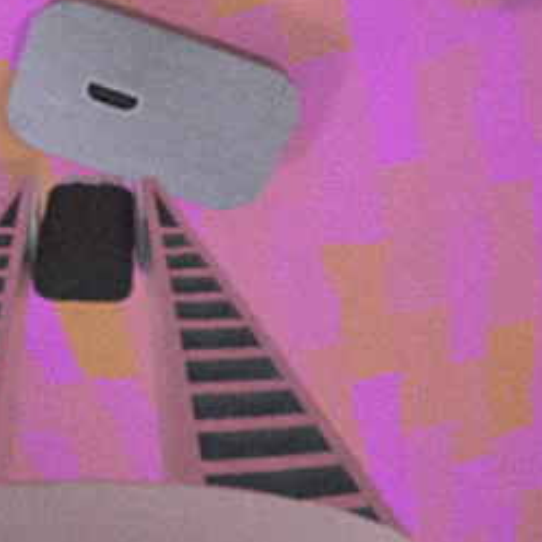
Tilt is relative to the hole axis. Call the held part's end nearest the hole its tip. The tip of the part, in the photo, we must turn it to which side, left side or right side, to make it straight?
right
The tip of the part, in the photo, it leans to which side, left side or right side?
left
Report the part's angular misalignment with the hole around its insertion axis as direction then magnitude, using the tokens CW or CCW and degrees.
CCW 18
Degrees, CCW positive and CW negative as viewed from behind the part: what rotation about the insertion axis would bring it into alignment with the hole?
-18°
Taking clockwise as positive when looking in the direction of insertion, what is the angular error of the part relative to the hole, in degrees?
-18°
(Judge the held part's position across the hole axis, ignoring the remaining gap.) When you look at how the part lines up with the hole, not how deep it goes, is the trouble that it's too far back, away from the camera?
Yes
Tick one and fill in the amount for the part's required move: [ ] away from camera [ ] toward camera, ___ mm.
Toward camera, 4.1 mm
